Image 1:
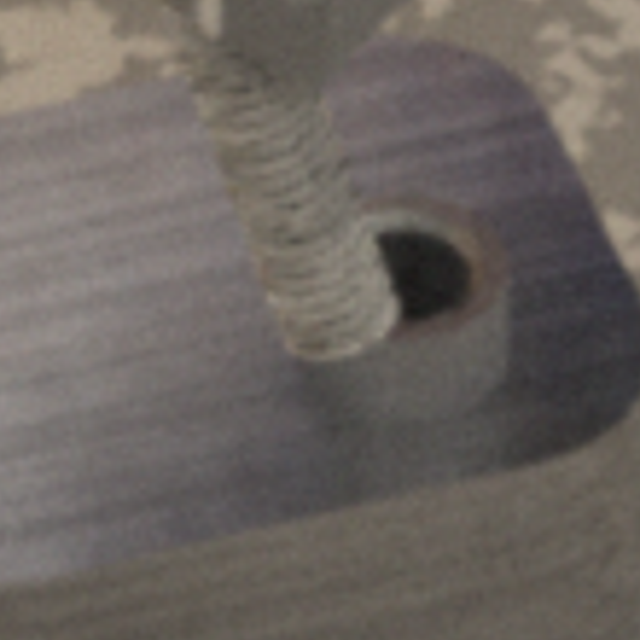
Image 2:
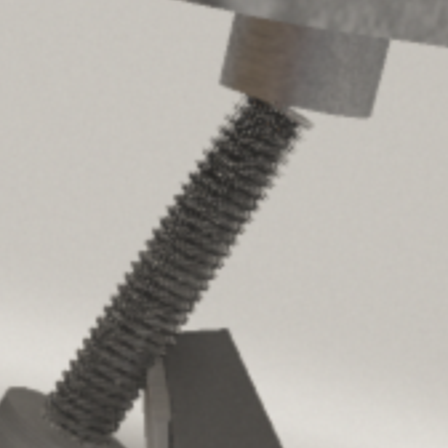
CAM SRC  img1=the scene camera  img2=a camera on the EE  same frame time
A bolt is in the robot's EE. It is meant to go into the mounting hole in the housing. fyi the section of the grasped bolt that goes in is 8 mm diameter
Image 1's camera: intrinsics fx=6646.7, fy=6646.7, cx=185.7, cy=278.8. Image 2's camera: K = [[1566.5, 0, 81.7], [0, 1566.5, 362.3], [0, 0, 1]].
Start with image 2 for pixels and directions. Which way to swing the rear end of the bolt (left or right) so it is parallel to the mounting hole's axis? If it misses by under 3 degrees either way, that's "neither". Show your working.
Tip at [280, 102]
30 mm back along its center line: [112, 366]
If it were straight, that would be at [208, 400]
The difference has a component of 100.2 px left
At about 10.16 px/mm, that's 100.2 / 10.16 = 9.9 mm
Its rear end leans asin(9.9 / 30) = 19° that way, so its tip points right
So: right
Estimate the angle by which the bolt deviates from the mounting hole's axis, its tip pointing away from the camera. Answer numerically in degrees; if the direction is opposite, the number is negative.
4
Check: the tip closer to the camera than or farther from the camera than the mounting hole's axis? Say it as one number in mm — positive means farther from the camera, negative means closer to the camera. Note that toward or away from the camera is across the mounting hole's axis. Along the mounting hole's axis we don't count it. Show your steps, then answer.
Image 2: tip at [280, 102], mounting hole at [294, 99]
Image 1: tip at [342, 325], mounting hole at [402, 266]
Let g be the gap along the axis, d the offset away from image 2's camera, and s the offset to the right in image 2
s ≈ -1.2 mm
In image 2 it looks 0.6 mm out along the axis: 1.0 g - 0.1 d = 0.6
In image 1 it looks -3.7 mm out along the axis: 0.72 g - 0.64 d - 0.25 s = -3.7
Solving: g = 1.4 mm, d = 7.8 mm
So: 7.8
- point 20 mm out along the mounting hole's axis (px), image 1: [400, 35]
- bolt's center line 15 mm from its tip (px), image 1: [272, 133]
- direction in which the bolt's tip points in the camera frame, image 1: [0.30, 0.81, 0.51]
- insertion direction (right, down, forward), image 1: [0.03, 0.72, 0.69]
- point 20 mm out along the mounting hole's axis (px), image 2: [242, 312]
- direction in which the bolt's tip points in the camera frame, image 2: [0.52, -0.82, -0.23]
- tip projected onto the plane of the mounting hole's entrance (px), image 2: [284, 88]
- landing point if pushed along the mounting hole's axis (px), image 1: [342, 340]
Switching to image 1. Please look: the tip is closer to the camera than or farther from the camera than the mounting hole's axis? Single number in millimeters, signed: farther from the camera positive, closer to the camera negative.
-6.8
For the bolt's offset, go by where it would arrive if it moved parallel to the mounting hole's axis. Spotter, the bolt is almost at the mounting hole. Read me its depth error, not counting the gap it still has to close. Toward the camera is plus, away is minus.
+6.8 mm
